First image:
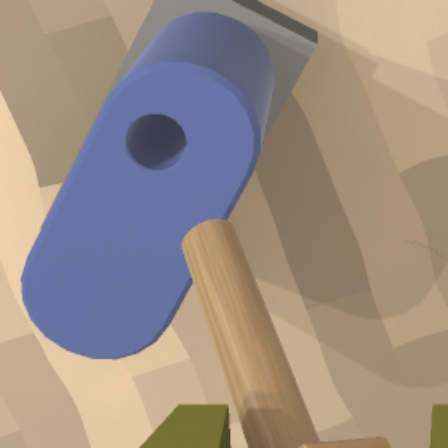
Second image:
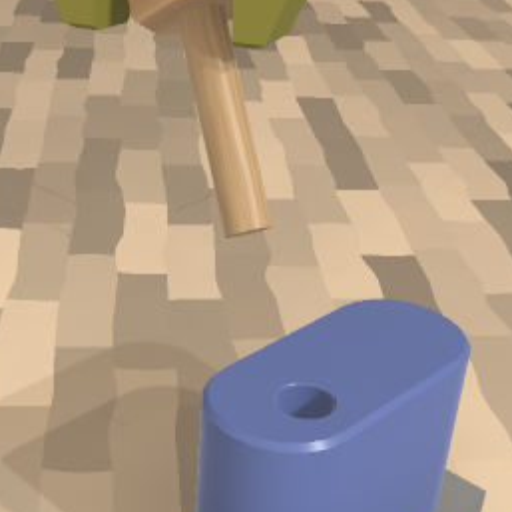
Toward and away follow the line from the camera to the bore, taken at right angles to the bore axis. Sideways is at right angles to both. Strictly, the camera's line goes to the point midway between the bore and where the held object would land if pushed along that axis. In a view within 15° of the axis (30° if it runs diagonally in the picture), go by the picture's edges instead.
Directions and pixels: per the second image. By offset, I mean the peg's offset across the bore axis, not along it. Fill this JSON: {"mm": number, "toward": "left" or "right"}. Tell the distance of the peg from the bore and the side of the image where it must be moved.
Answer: {"mm": 10.7, "toward": "right"}
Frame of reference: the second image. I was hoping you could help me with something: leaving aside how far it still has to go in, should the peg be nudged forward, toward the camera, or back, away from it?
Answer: forward
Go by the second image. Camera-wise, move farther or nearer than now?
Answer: Nearer
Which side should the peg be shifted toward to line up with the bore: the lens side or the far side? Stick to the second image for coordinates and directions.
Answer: the lens side
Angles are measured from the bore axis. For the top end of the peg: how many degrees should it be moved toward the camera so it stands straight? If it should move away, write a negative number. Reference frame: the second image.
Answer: +29°
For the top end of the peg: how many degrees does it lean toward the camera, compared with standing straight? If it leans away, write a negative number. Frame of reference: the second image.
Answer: -29°
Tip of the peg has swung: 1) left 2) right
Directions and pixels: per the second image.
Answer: 2
